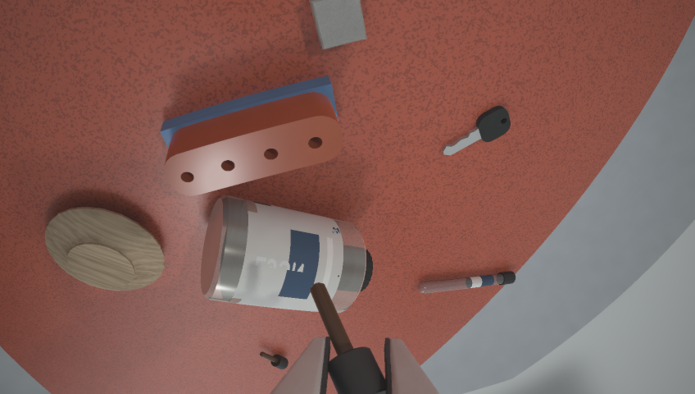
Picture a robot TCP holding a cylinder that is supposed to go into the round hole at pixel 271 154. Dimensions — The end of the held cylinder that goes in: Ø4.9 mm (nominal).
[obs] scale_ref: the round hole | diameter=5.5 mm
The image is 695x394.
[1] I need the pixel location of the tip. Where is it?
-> [316, 285]
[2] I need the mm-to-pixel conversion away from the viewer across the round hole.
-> 2.1
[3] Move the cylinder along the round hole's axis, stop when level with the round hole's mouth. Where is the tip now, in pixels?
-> [294, 169]
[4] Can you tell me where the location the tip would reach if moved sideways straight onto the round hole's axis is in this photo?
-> [285, 273]
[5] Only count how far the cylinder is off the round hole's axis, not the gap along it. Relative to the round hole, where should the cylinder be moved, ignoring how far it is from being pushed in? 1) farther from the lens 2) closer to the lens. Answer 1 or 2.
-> 2
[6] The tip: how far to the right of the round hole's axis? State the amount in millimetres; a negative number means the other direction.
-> 8
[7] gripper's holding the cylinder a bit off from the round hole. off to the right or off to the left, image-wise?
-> to the right
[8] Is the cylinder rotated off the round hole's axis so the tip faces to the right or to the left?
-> left
